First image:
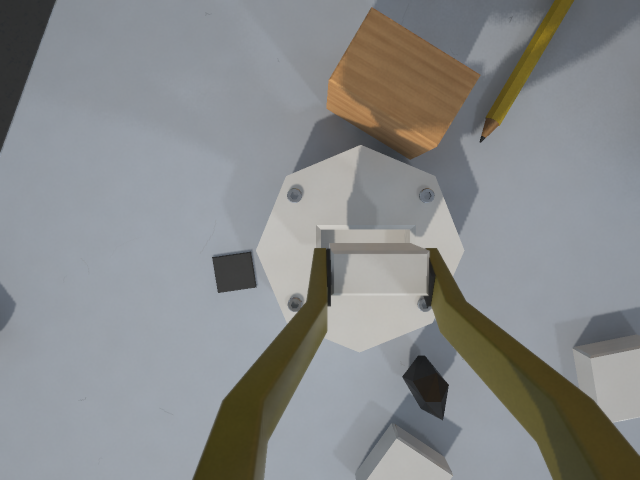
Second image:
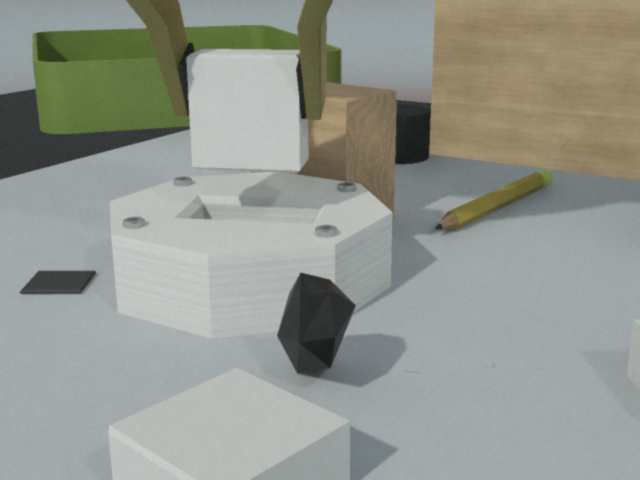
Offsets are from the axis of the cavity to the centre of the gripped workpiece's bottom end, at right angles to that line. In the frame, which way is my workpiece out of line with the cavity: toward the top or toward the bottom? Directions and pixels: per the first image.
bottom
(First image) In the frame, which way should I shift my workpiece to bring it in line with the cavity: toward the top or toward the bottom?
top
